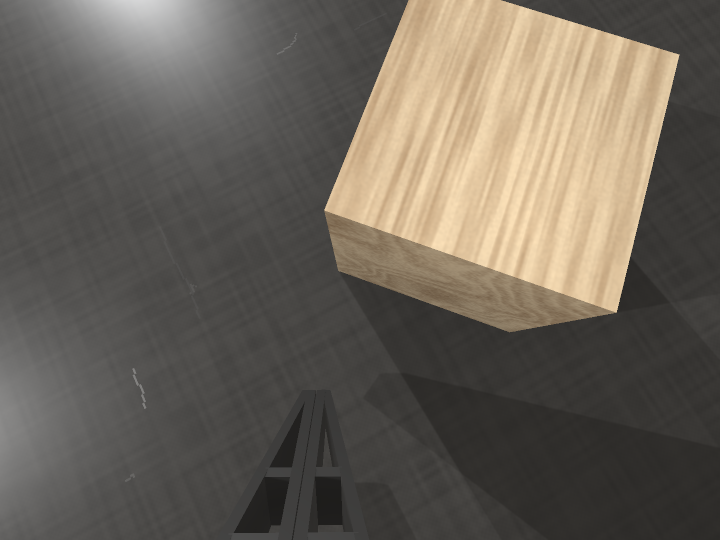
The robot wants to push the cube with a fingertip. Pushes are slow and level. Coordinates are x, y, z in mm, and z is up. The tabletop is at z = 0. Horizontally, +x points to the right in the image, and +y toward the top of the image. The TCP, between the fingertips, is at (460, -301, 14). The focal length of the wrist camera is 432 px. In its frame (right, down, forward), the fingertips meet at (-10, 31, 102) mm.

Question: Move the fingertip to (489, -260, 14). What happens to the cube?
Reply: It slides along with almost no turn.
